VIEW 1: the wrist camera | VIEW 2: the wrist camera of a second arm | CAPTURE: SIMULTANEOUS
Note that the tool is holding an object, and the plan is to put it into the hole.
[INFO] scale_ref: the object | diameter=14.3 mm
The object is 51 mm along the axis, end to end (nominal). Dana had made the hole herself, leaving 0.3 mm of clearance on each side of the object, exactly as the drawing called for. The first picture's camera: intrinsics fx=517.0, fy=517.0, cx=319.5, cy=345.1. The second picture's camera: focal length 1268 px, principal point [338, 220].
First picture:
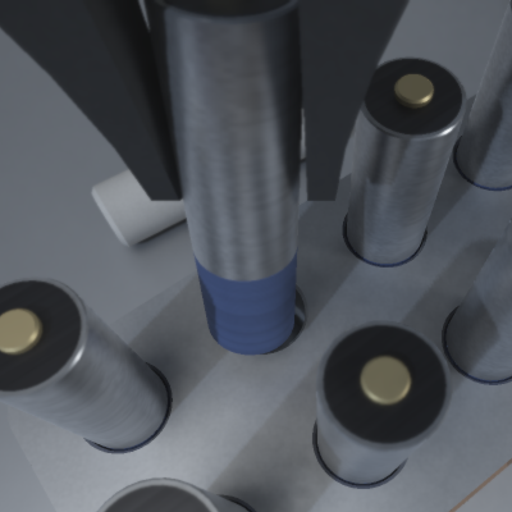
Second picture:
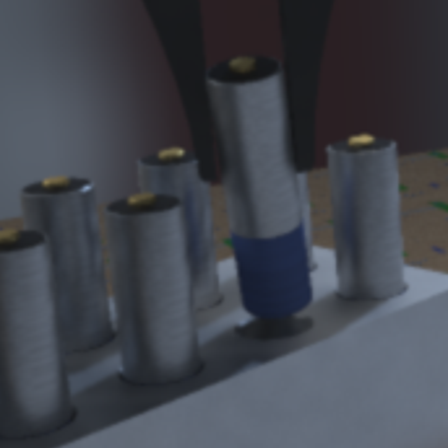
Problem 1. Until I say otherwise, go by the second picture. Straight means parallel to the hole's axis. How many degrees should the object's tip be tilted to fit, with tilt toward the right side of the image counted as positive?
-3°

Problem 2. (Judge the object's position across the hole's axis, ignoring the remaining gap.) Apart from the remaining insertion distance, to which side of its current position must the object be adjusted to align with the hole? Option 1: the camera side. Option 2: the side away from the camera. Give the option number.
1

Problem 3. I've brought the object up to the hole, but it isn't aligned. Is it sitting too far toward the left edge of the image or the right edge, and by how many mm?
The right edge, 1.1 mm

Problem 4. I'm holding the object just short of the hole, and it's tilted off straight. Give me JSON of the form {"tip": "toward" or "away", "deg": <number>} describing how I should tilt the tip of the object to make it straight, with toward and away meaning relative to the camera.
{"tip": "toward", "deg": 13}

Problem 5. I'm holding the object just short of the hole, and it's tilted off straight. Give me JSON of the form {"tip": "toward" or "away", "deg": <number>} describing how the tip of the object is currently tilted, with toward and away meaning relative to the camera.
{"tip": "away", "deg": 13}

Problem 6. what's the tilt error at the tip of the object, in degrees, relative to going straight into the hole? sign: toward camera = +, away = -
-13°
